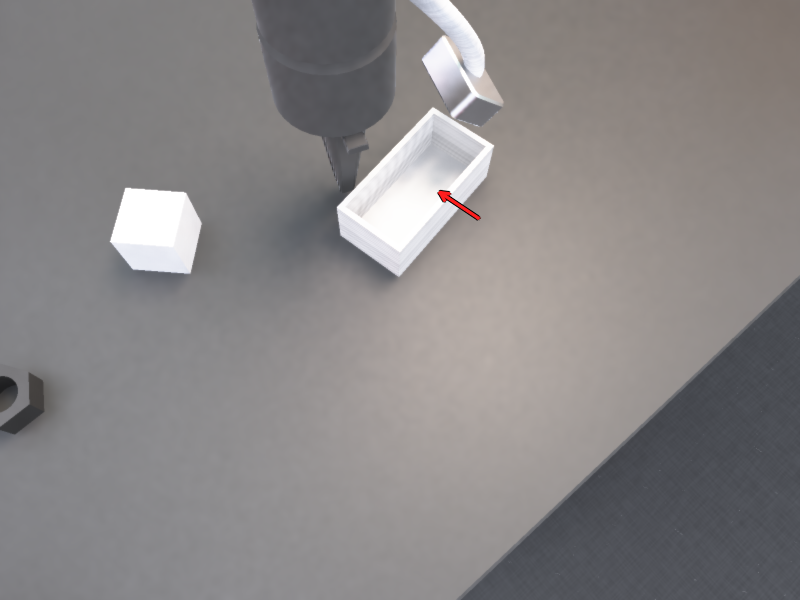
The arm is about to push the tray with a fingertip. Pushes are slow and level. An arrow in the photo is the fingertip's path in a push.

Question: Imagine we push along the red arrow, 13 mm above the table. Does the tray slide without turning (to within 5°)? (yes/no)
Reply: no
